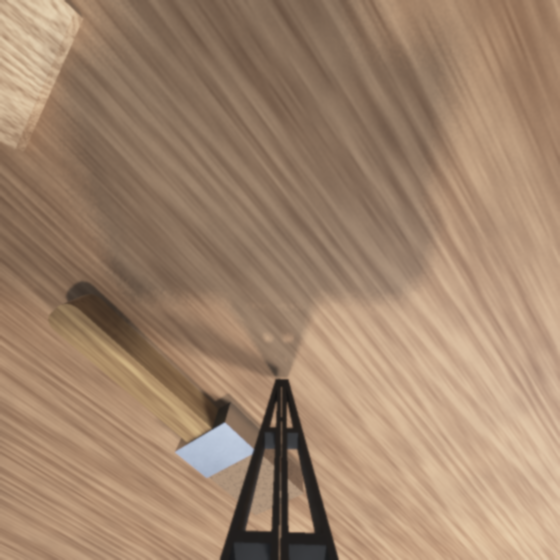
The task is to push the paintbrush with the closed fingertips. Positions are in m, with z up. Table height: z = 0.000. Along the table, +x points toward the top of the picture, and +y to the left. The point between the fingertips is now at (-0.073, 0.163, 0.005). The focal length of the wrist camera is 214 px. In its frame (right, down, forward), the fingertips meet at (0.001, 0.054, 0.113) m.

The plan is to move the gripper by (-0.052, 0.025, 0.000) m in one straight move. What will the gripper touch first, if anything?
The paintbrush
